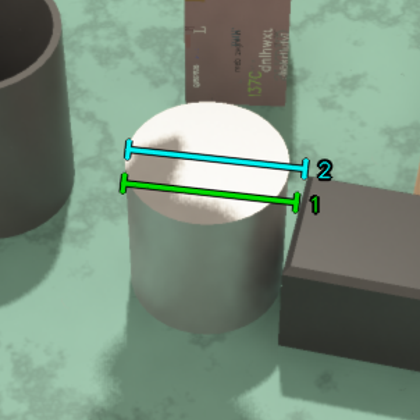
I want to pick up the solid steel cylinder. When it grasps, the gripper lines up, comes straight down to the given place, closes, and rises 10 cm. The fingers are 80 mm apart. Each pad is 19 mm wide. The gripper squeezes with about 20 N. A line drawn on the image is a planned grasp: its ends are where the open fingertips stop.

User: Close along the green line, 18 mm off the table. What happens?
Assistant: It slips out as the fingers close.
